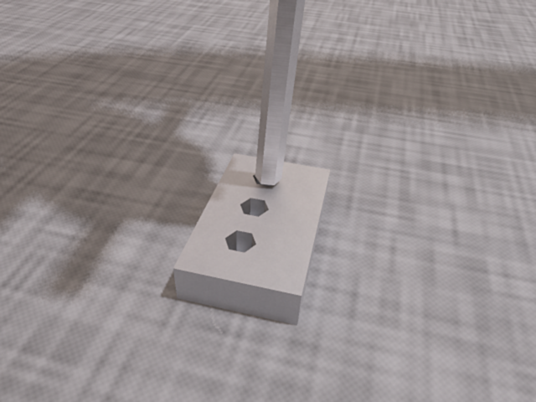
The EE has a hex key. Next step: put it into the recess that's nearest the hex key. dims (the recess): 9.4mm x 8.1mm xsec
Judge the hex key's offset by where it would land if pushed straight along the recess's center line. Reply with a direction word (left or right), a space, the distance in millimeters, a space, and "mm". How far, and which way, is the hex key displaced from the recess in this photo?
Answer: right 0.7 mm
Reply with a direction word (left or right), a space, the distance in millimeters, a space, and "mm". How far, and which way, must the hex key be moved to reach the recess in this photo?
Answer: left 0.7 mm
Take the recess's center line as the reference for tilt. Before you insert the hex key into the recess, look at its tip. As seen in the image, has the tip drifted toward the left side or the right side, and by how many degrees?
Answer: The left side, 2 degrees
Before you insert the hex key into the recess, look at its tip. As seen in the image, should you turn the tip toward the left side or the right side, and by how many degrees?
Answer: The right side, 2 degrees
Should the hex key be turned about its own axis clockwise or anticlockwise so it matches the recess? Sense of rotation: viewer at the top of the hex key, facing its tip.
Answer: Clockwise
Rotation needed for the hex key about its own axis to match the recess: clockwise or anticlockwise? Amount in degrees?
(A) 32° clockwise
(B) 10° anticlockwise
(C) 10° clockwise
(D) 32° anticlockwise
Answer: C
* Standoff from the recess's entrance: 1.4 mm
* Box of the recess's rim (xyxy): [253, 170, 279, 186]
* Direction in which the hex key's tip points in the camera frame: [-0.09, 0.76, 0.65]
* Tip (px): (268, 178)
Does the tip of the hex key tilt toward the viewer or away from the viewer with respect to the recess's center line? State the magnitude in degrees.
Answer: Away, 1°
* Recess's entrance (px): (266, 178)
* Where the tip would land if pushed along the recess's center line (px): (268, 181)
